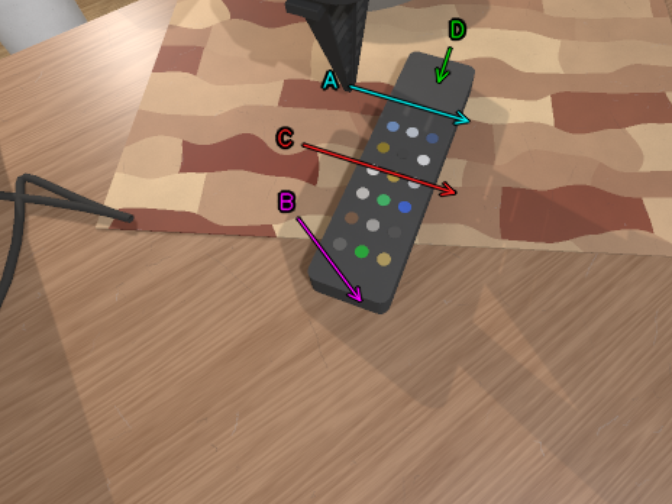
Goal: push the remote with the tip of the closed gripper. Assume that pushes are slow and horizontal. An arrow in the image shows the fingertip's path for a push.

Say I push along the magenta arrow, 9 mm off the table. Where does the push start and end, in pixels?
From (298, 218) to (360, 300)

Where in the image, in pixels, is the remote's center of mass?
(400, 167)

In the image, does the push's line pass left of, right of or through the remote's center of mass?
Left of it

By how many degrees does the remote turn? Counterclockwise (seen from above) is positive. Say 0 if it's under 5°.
16
